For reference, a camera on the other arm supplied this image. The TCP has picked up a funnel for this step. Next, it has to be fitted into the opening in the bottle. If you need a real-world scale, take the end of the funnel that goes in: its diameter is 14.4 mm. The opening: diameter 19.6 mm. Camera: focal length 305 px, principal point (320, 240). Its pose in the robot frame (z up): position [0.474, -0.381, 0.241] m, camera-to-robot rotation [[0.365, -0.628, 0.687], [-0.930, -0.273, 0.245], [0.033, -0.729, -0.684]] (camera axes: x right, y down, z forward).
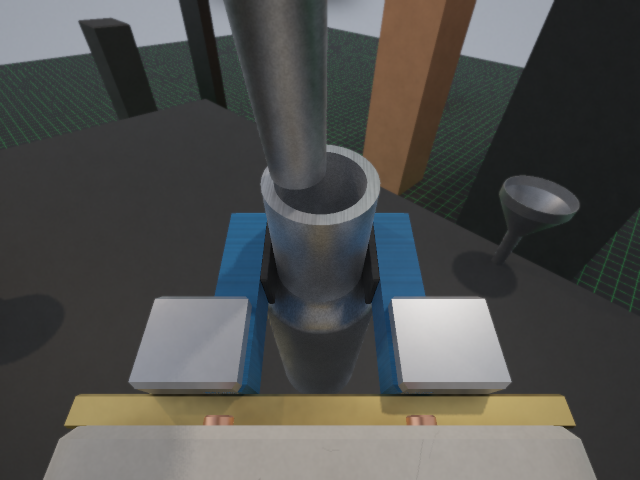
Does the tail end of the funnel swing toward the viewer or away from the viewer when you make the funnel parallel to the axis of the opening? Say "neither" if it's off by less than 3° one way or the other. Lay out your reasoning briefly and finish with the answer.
If it were straight, the funnel would be seen about 51° from end-on
It's seen about 50° from end-on
Its tail end leans 51 - 50 = 1° toward the viewer, so its tip points away from the viewer
Final answer: neither
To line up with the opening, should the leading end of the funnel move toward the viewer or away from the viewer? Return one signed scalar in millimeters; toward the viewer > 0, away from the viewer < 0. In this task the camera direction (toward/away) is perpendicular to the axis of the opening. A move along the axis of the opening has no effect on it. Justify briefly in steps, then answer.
Tip at (298, 170), opening at (320, 180)
Gap along the axis ≈ 2.4 mm
Pushed straight in, it lands at (298, 179)
Its miss has a component of 1.4 px away from the viewer
Scale that way ≈ 3.18 px/mm
Offset = 1.4 / 3.18 = 0.4 mm
Final answer: 0.4
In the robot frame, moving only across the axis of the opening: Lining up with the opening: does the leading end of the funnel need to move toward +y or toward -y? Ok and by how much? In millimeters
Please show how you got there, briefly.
Move to the right ≈ 4.6 mm, along [0.40, -0.91, 0.04]
Move away from the viewer ≈ -0.4 mm, along [0.90, 0.40, 0.16]
y: 4.6 × -0.91 + -0.4 × 0.4 = -4.3 mm
Final answer: -y, 4.3 mm
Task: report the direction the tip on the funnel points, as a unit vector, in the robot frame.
[0.18, -0.01, -0.98]
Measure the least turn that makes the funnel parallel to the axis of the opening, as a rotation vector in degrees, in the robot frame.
[2, 1, 0]
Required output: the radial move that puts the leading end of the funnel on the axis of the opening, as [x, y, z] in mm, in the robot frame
[1.4, -4.4, 0.1]
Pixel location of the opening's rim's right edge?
(366, 178)
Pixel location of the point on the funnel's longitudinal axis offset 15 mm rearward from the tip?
(288, 98)
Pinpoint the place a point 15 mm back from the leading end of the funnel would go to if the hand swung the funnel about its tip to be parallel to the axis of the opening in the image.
(293, 98)
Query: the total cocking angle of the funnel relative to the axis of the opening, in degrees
3°
